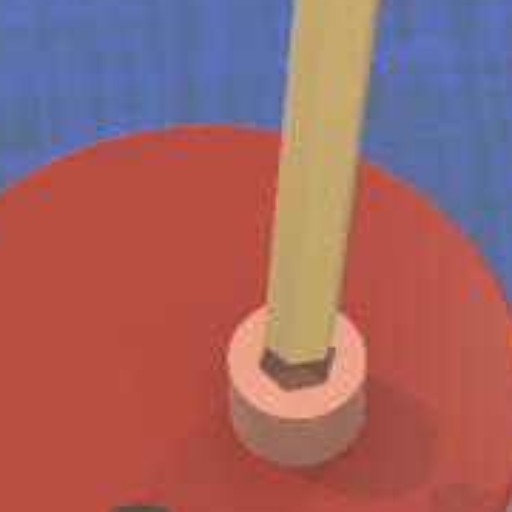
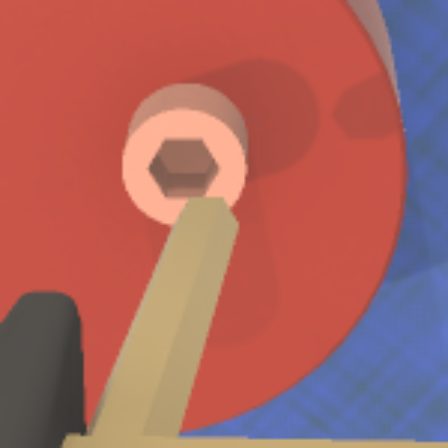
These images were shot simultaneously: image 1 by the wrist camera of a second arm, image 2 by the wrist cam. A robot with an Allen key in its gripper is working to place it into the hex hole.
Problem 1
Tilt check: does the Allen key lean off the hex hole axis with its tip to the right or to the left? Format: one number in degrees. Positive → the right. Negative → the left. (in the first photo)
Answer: -4
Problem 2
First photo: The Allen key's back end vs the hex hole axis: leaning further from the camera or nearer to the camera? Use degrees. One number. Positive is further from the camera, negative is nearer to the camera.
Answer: 7
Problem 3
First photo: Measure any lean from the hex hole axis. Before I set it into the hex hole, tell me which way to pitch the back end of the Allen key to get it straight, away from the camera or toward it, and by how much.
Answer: Toward the camera by 7°
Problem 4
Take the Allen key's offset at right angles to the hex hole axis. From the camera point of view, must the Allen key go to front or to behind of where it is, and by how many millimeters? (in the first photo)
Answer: To behind, 2.8 mm
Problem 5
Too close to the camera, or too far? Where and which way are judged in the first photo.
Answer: Too close.
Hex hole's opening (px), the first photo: [297, 358]
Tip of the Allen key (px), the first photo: [298, 339]
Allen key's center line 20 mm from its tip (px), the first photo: [321, 134]
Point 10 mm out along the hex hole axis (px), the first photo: [297, 282]
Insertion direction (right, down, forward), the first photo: [-0.03, 0.43, 0.90]
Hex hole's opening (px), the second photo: [183, 168]
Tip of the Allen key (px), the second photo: [206, 223]
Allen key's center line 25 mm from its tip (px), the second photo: [176, 309]
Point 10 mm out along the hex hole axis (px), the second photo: [177, 212]
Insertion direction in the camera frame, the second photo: [0.02, -0.41, 0.91]
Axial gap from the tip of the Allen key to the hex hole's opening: 7.2 mm
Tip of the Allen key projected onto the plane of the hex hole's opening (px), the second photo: [210, 191]
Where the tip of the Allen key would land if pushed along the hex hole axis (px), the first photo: [298, 392]
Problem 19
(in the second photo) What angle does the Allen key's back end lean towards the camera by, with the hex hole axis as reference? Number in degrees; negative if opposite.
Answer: 7
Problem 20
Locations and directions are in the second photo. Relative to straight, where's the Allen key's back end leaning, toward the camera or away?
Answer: It's leaning toward the camera.
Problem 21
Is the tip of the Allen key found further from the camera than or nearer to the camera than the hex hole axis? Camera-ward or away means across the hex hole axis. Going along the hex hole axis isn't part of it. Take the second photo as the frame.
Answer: Further
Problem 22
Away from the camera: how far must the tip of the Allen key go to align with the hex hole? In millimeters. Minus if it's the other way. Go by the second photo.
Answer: -1.6
